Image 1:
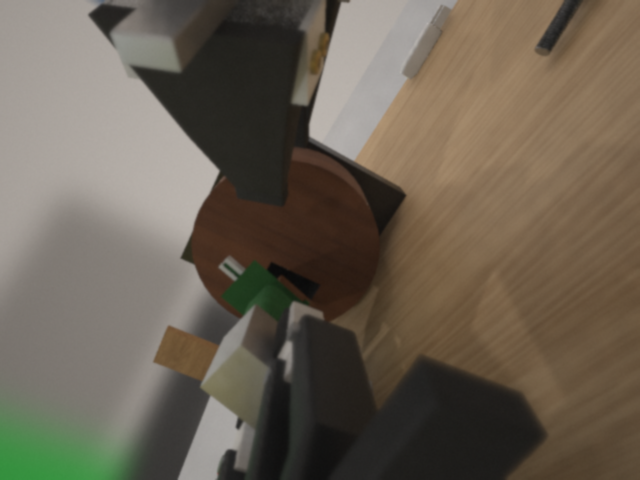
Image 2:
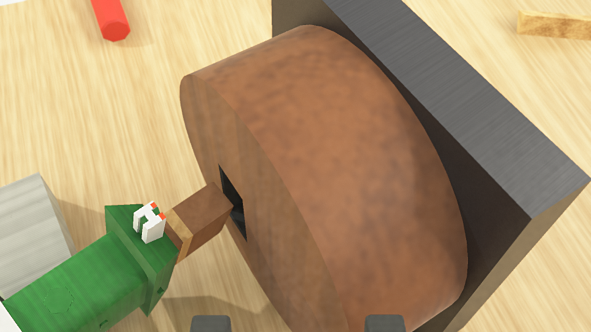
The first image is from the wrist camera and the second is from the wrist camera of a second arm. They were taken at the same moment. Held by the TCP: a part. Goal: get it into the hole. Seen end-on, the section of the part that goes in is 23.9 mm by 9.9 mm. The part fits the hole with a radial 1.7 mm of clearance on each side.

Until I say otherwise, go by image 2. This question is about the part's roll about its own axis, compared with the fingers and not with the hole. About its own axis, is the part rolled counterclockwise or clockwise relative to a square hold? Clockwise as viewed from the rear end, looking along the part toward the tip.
Clockwise

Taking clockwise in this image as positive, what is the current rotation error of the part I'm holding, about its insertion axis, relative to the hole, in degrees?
+15°

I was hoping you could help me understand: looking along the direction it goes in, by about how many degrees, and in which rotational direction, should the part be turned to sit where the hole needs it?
15° counterclockwise

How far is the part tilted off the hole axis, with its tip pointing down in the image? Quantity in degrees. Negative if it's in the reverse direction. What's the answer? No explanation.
-7

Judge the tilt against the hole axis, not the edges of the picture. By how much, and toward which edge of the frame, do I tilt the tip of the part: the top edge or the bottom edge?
7° toward the bottom edge

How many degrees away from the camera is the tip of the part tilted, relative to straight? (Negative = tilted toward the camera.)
10°

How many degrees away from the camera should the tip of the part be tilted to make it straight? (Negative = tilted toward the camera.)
-10°

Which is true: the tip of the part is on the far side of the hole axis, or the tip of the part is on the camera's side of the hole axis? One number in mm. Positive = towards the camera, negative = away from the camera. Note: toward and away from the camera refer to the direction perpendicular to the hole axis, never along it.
-5

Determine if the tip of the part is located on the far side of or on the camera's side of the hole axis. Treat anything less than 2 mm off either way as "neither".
Far side
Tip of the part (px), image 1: (292, 296)
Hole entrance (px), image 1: (289, 284)
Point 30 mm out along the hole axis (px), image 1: (286, 318)
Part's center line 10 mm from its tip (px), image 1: (291, 303)
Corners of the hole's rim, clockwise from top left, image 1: (271, 262), (319, 285), (307, 304), (260, 283)
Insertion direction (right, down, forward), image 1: [-0.02, -0.40, 0.92]
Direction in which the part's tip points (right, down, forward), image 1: [-0.03, -0.20, 0.98]
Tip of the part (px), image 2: (218, 207)
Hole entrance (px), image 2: (233, 205)
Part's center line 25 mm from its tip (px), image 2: (151, 254)
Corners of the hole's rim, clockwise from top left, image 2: (219, 165), (241, 199), (246, 241), (226, 210)
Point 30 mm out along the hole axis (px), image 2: (142, 252)
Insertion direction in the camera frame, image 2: [0.84, -0.44, 0.31]
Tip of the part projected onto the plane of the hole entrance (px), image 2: (228, 201)
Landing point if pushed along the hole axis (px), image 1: (292, 292)

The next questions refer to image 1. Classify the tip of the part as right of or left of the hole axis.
Right

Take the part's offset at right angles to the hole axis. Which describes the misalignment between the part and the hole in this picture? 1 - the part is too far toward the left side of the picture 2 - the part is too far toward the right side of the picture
2
